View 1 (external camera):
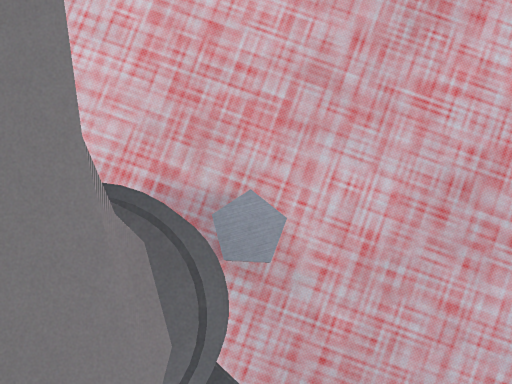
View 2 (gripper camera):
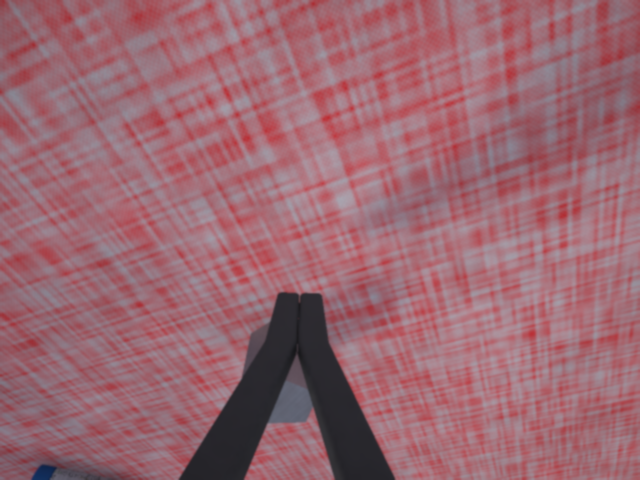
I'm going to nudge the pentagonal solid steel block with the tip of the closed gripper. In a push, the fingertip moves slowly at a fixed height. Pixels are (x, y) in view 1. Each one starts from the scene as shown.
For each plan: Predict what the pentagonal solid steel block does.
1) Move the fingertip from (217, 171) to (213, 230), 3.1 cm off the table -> It slides, and turns counterclockwise by about 40° (seen from above).
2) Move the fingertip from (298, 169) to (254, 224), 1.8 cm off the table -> It slides along with almost no turn.
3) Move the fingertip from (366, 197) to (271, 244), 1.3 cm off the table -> It slides, and turns clockwise by about 15° (seen from above).
